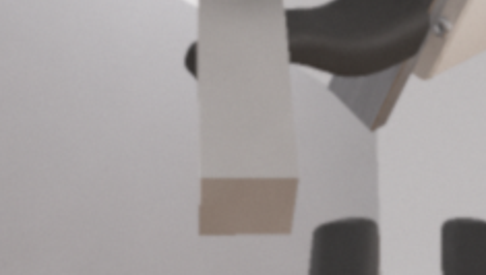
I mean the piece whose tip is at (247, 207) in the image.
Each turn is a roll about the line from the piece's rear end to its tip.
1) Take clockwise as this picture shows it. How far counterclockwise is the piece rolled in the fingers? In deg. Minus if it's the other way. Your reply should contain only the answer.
+11
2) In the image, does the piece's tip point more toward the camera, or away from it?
toward
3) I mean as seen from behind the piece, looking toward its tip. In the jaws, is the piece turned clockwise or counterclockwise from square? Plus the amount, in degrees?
11 degrees clockwise
